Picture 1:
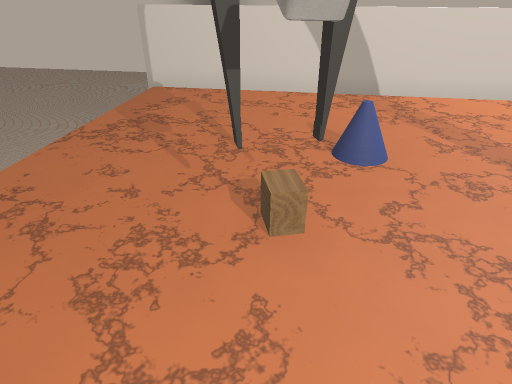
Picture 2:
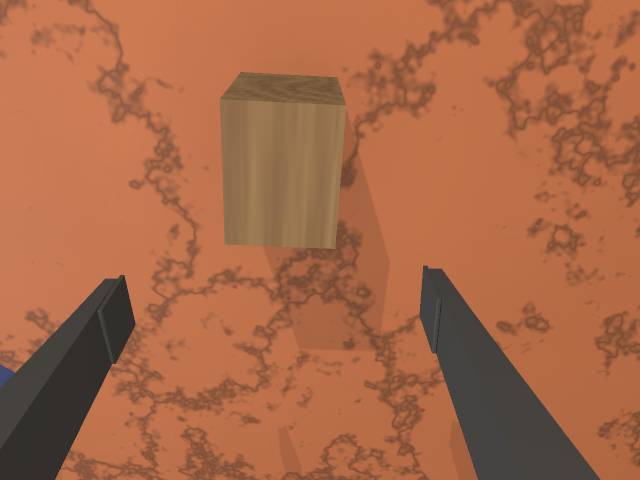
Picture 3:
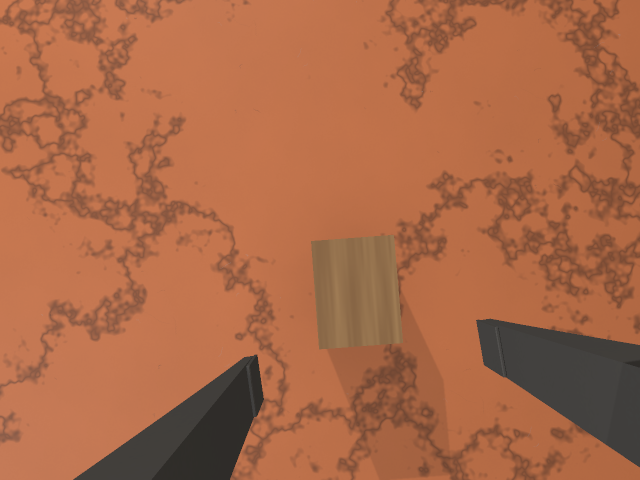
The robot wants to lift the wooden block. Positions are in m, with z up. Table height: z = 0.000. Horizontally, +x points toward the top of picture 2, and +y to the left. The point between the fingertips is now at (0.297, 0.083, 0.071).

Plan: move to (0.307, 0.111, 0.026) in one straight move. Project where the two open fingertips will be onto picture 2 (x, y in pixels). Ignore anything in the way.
(78, 189) and (303, 183)

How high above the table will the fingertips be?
0.026 m

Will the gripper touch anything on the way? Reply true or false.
true
